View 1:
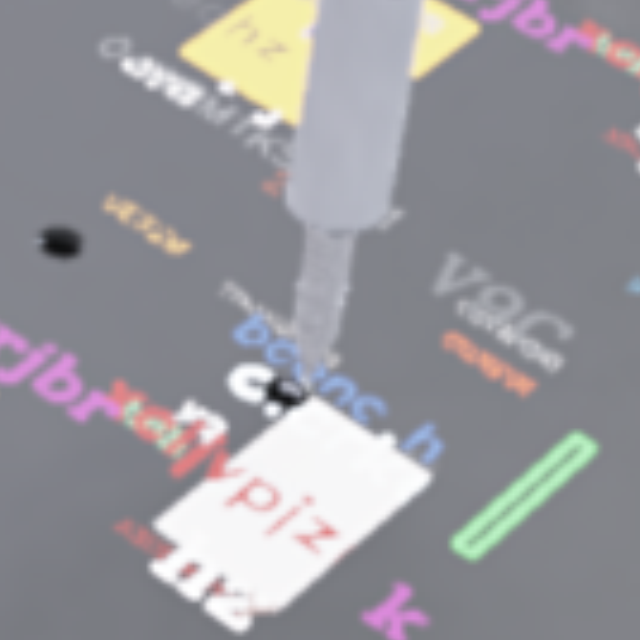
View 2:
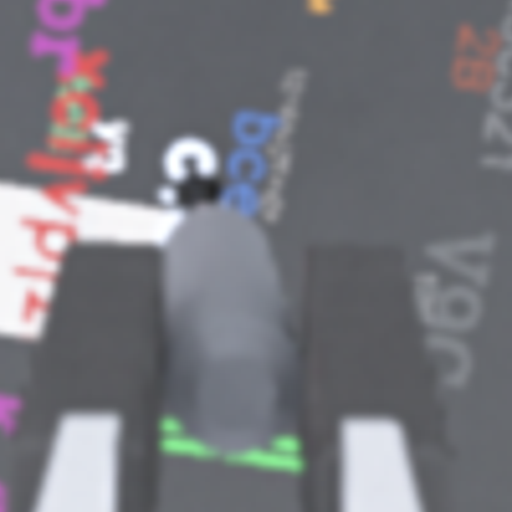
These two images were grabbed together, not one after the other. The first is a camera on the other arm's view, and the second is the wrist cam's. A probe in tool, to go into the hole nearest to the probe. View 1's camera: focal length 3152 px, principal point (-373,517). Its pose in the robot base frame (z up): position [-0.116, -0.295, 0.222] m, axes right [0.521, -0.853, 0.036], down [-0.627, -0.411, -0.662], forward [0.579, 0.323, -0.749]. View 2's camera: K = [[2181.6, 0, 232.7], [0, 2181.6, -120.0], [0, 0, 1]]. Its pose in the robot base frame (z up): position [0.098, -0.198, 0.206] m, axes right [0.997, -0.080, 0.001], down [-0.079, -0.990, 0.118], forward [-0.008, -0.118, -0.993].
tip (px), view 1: (306,379)
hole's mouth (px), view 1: (285,392)
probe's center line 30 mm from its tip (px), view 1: (351,112)
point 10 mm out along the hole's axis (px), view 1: (307,315)
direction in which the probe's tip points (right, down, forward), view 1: [0.02, 0.73, 0.69]
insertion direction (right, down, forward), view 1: [-0.04, 0.66, 0.75]
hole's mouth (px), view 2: (197,195)
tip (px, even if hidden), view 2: (207,214)
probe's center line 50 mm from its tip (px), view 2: (228,346)
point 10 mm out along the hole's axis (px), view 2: (196,226)
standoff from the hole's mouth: 1.9 mm
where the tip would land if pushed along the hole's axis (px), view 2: (207,209)
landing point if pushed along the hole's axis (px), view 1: (302,393)

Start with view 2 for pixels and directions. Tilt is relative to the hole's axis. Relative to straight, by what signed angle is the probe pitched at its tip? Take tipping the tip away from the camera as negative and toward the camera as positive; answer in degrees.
-6°

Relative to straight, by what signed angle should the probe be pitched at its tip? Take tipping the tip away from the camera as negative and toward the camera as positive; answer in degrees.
+6°

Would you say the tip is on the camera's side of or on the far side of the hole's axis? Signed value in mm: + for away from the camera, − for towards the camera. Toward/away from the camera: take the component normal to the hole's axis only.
1.2

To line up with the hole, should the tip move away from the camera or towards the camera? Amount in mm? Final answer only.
towards, 1.2 mm
